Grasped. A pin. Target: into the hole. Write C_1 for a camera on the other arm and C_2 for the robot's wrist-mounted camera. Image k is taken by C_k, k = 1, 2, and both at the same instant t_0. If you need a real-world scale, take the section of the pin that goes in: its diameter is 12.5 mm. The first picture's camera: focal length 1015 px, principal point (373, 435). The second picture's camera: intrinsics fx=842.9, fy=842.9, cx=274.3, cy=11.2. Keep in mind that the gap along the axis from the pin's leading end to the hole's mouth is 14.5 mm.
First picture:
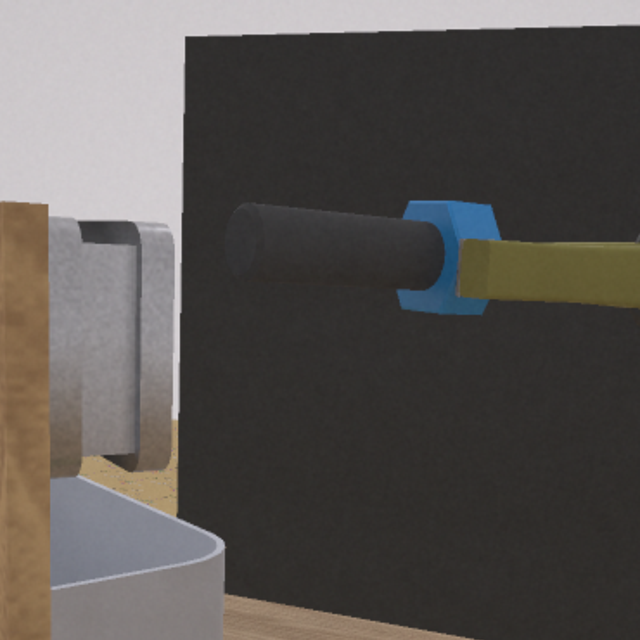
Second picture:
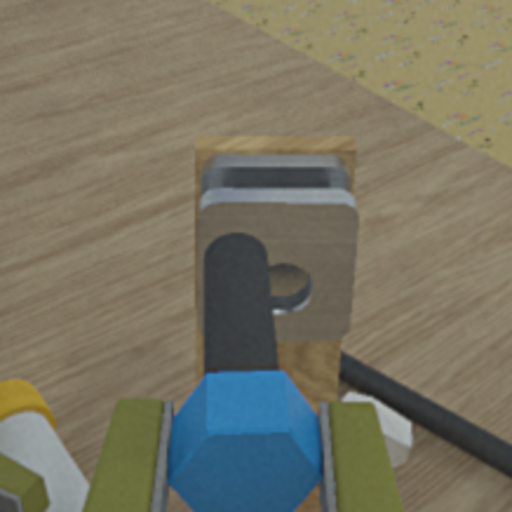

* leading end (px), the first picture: (239, 241)
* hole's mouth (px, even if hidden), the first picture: (128, 363)
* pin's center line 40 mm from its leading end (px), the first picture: (432, 257)
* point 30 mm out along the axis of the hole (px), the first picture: (287, 360)
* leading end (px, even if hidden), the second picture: (235, 255)
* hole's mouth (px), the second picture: (282, 288)
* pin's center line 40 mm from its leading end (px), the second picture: (244, 429)
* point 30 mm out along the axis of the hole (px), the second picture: (290, 397)
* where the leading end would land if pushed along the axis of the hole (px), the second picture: (235, 210)
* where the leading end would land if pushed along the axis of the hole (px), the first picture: (154, 237)

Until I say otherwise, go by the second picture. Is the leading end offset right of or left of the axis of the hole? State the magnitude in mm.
left, 9.5 mm

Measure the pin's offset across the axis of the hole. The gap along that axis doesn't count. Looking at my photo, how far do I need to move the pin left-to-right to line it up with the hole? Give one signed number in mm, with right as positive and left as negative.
+9.5 mm

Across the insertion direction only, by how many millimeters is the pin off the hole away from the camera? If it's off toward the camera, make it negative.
-21.2 mm

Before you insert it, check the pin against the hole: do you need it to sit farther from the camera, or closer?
Farther

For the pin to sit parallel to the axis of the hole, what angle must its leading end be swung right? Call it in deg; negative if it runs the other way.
+2

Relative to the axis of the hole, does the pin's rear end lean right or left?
right

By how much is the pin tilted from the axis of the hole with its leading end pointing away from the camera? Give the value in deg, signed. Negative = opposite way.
-1
